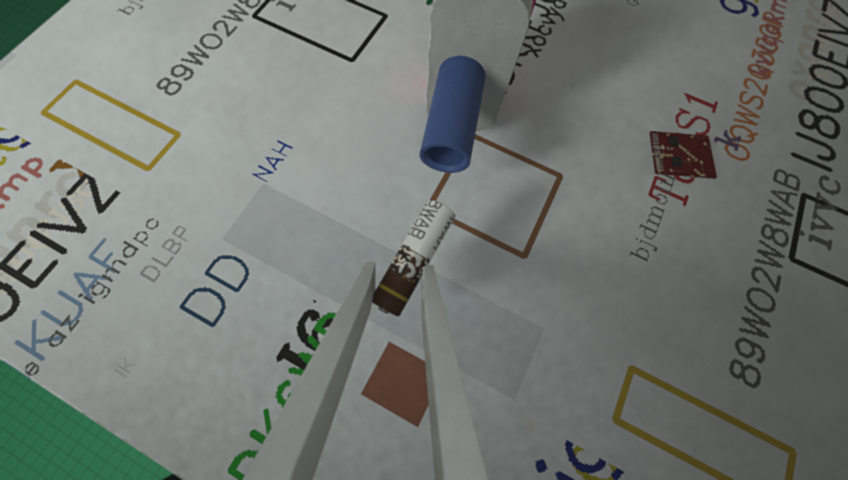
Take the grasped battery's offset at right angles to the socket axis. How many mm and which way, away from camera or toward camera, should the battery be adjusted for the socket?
5.5 mm toward the camera.
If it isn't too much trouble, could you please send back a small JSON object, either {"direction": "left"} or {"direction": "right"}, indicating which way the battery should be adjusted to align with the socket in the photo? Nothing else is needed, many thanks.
{"direction": "left"}
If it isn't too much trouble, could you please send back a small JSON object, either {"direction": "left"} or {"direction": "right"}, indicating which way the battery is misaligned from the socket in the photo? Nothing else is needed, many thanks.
{"direction": "right"}
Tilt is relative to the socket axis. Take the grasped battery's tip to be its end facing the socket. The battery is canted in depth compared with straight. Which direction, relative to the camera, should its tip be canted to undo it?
Away from the camera
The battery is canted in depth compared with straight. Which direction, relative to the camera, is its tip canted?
Toward the camera
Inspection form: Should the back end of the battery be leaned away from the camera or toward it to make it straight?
The back end should be leaned 7.7° toward the camera.
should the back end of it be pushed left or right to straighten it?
right
